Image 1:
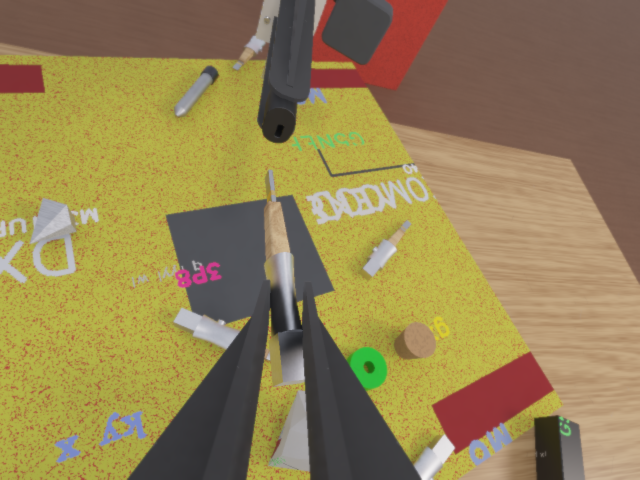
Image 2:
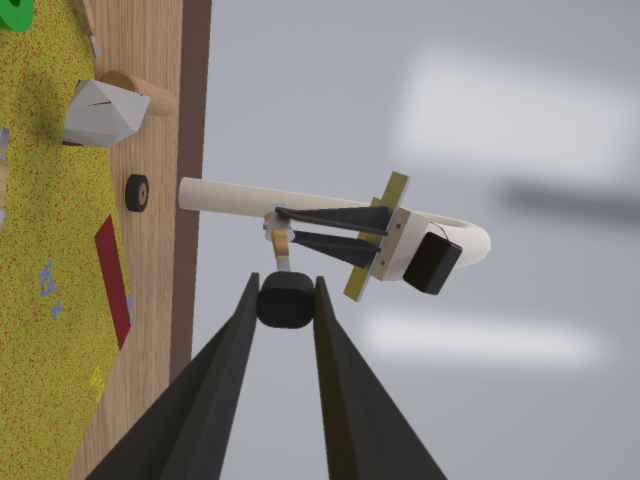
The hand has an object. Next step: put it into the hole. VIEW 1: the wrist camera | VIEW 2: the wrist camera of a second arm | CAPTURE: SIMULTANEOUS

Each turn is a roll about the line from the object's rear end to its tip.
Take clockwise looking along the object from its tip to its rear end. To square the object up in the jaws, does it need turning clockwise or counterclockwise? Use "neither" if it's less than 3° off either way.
Clockwise
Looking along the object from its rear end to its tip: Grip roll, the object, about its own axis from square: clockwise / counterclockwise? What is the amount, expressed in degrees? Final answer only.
Clockwise, 18°
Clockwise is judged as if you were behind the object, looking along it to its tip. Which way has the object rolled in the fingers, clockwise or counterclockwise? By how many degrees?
Clockwise, 18°
